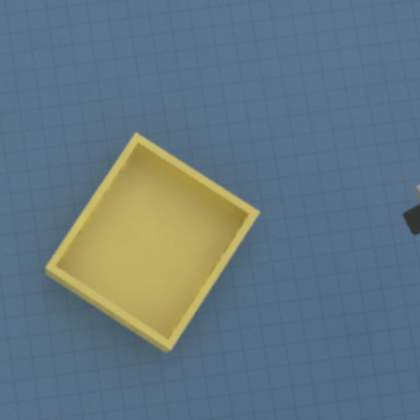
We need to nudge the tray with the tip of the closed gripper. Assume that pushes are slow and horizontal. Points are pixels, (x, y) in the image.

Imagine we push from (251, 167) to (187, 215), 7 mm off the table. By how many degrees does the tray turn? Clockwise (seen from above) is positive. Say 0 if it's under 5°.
0
